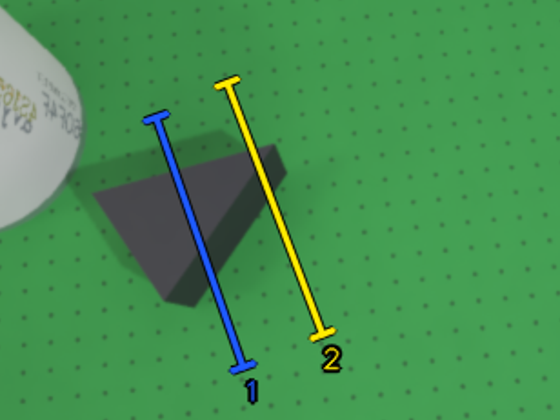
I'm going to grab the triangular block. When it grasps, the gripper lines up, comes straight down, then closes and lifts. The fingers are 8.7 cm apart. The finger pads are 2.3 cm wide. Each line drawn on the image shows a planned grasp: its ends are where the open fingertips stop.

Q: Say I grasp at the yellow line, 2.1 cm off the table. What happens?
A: It's held firmly, and lifts cleanly.
